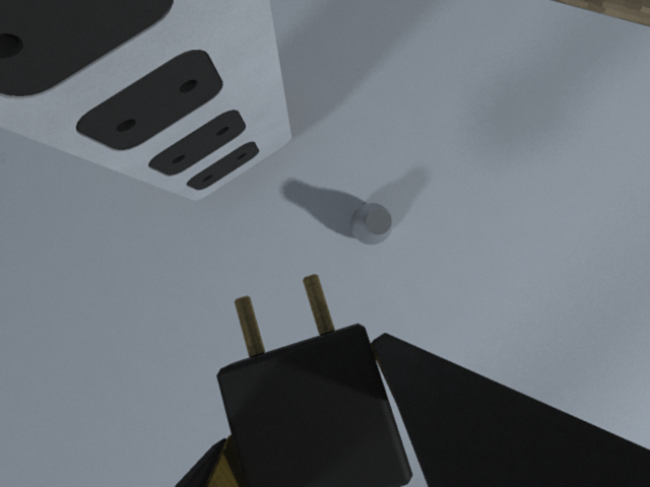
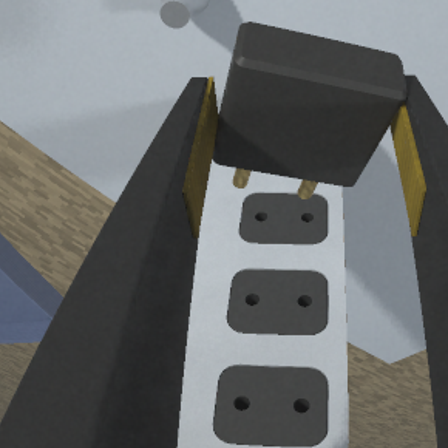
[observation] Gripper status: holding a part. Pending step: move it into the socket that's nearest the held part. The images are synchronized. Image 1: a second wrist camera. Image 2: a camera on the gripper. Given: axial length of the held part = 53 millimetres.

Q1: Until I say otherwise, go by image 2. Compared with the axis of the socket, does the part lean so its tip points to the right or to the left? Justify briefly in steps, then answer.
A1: Tip at (272, 188)
50 mm back along its center line: (321, 64)
If it were straight, that would be at (262, 33)
The difference has a component of 55.5 px to the right
At about 4.44 px/mm, that's 55.5 / 4.44 = 12.5 mm
Its rear end leans asin(12.5 / 50) = 14° that way, so its tip points to the left
So: Left

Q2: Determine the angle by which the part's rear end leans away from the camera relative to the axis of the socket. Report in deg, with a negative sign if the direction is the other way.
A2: -13
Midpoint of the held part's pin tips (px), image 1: (275, 286)
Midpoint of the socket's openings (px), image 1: (157, 105)
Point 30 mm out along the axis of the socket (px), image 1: (221, 202)
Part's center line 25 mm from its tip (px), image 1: (302, 380)
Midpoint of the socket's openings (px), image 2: (278, 300)
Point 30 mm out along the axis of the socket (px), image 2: (274, 249)
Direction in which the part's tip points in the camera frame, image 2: [-0.26, 0.63, 0.73]
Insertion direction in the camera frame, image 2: [0.01, 0.79, 0.61]
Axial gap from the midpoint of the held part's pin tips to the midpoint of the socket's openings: 56.3 mm
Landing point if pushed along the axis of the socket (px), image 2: (280, 298)
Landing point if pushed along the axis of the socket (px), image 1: (157, 108)
